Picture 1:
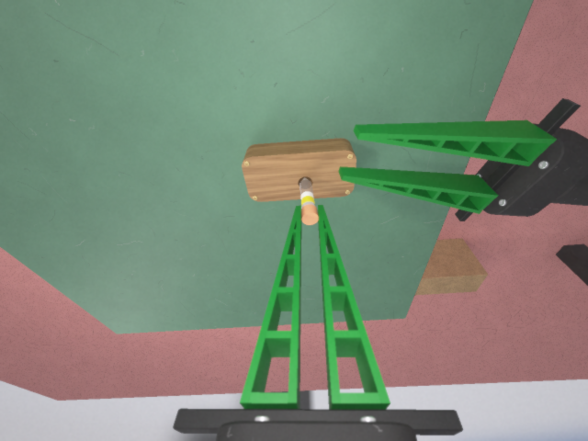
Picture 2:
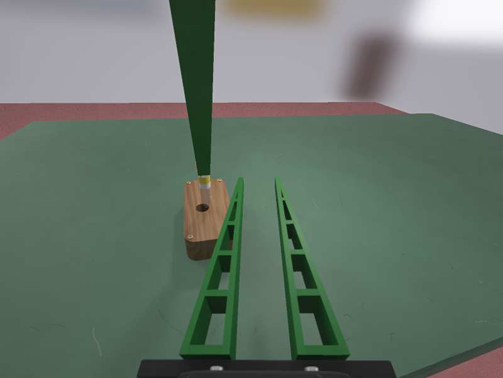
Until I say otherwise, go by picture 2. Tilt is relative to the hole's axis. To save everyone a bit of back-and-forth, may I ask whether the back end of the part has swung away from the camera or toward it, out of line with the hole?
Toward
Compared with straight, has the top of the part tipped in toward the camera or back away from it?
It has tipped 3 degrees in toward the camera.
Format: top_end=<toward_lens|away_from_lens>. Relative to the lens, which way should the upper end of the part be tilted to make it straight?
top_end=away_from_lens
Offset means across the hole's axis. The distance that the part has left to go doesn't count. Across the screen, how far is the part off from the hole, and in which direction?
4.5 mm to the right
